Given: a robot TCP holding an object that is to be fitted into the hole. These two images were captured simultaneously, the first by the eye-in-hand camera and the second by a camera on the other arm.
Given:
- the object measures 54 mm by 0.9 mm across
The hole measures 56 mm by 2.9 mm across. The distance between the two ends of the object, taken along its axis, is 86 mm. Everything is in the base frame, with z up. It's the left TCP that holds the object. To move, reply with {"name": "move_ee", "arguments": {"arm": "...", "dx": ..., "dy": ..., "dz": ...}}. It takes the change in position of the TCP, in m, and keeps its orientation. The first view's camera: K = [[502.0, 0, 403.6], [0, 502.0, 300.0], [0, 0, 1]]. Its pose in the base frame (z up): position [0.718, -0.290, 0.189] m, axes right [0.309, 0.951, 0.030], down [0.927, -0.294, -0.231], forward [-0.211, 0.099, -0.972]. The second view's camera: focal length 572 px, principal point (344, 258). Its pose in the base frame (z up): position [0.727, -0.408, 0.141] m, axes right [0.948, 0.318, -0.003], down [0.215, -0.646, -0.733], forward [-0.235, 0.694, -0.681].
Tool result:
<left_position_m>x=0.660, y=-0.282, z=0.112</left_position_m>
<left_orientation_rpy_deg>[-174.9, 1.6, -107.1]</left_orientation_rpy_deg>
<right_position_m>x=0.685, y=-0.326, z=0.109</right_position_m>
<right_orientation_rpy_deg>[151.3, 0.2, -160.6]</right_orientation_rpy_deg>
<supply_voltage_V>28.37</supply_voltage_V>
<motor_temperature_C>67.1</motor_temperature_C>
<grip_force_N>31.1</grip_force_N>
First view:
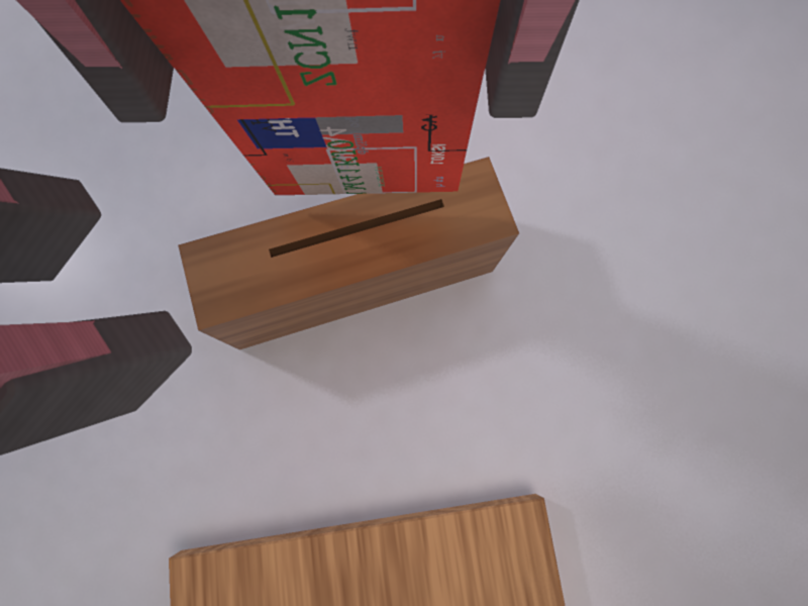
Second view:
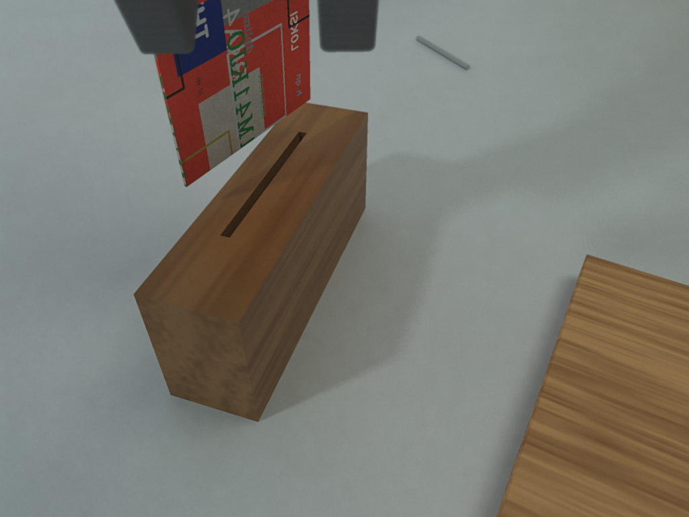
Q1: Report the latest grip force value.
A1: 31.1 N
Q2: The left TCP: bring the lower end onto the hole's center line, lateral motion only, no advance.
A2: {"name": "move_ee", "arguments": {"arm": "left", "dx": 0.006, "dy": -0.005, "dz": 0.000}}
